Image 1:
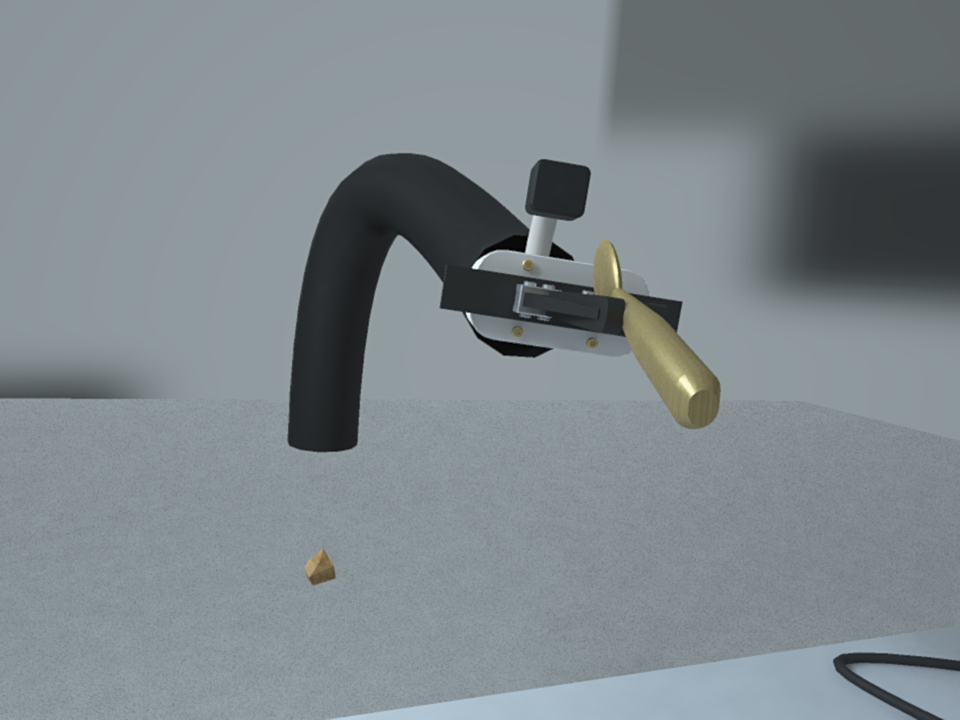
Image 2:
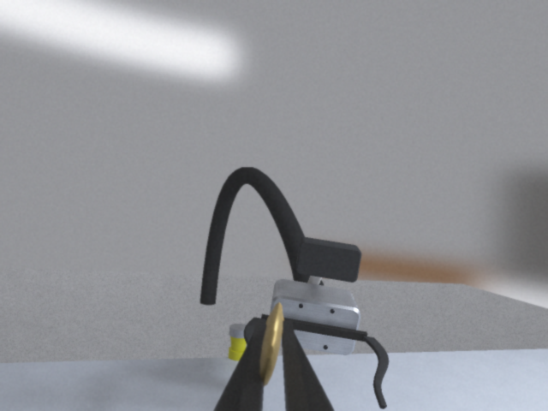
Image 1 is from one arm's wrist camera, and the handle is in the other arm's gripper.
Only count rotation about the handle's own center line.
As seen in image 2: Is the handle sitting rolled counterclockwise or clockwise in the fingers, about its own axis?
Clockwise
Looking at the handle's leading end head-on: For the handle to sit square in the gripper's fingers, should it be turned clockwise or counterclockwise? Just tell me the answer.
Clockwise
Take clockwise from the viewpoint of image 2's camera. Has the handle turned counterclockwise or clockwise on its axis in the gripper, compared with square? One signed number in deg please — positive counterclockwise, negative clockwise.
-11
